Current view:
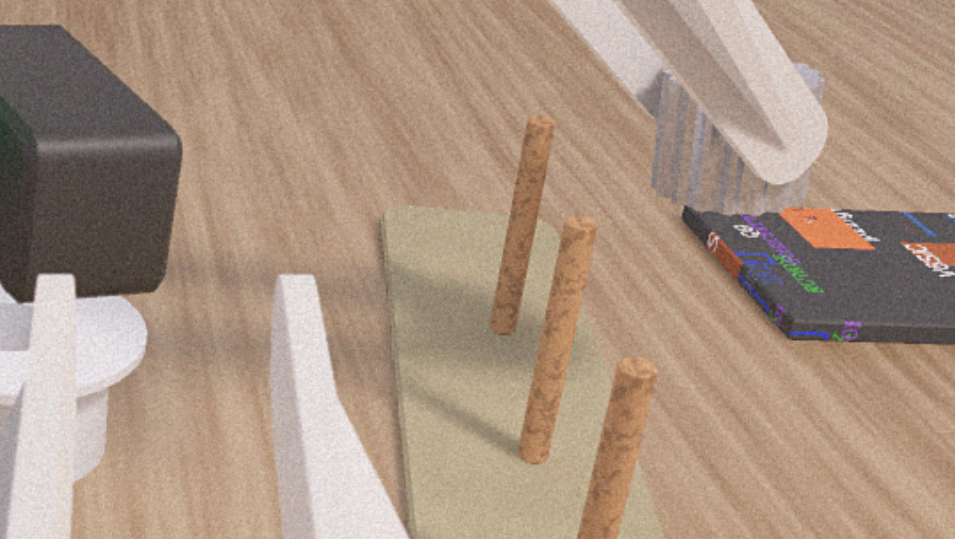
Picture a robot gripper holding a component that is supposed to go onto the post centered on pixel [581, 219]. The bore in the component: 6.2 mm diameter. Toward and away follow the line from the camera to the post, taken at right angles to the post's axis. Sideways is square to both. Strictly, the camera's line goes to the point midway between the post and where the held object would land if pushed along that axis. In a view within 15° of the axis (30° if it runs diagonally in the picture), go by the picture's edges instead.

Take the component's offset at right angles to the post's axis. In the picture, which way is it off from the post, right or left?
right
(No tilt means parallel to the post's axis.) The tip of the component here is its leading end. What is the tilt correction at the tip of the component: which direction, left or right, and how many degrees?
Left, 6°
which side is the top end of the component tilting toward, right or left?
left
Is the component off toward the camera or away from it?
away
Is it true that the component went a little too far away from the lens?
Yes
